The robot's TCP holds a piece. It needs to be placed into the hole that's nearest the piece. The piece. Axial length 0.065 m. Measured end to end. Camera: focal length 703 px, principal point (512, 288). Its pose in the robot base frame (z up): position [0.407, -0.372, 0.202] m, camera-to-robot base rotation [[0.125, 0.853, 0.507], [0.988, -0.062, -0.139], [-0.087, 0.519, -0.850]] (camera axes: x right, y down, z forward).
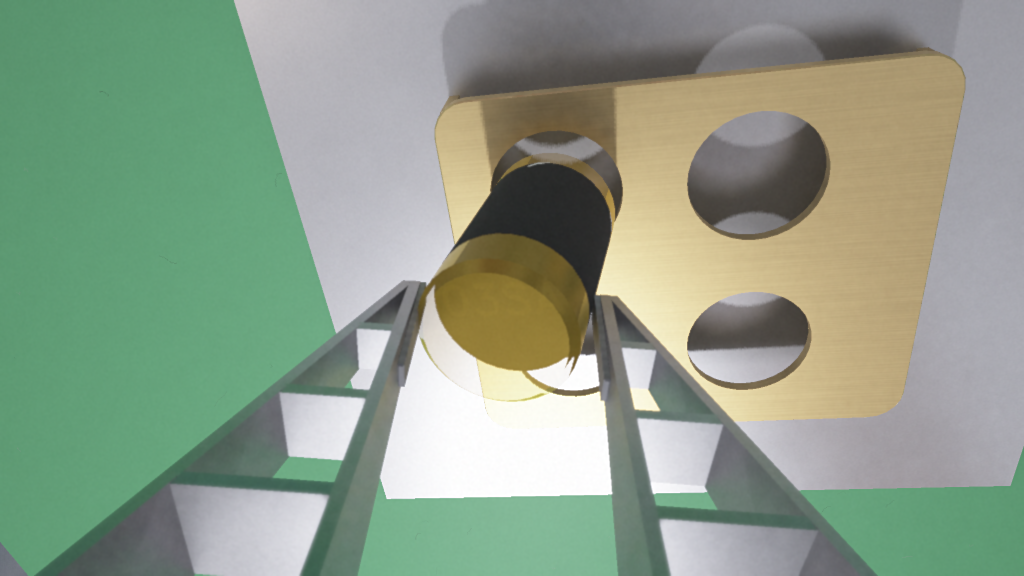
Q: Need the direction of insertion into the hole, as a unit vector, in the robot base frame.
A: [0.00, 0.00, -1.00]
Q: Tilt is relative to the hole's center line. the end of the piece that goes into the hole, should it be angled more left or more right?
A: left
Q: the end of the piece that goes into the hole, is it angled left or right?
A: right
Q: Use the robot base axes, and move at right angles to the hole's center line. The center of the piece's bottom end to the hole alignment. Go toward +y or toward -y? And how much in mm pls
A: 0.6 mm +y
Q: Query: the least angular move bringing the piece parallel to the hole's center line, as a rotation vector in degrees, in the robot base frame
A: [-8, 2, 0]
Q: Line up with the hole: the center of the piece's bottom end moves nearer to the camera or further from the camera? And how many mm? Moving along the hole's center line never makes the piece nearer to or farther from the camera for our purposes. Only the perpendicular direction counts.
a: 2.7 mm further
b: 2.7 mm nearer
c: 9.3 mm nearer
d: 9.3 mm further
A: b
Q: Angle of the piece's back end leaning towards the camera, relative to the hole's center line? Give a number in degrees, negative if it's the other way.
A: 1
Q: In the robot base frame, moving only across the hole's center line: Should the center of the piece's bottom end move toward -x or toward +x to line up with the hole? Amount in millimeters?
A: 2.6 mm -x
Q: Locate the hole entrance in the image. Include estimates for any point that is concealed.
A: (556, 194)
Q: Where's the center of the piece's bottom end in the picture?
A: (554, 209)
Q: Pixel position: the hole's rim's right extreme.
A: (622, 200)
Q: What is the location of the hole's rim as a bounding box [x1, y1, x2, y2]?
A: [490, 130, 622, 253]
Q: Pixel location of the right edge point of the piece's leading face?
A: (607, 217)
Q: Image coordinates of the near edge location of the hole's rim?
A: (561, 130)
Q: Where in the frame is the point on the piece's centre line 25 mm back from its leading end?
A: (535, 249)
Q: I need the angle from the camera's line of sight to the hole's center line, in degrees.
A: 24
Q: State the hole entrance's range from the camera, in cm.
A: 19.6 cm
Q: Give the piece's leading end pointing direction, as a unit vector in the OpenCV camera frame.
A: [0.23, -0.49, 0.84]
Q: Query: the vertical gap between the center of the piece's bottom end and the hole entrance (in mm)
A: 3.8
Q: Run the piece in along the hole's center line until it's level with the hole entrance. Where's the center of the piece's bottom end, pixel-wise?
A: (554, 203)
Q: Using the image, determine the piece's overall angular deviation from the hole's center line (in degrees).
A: 8
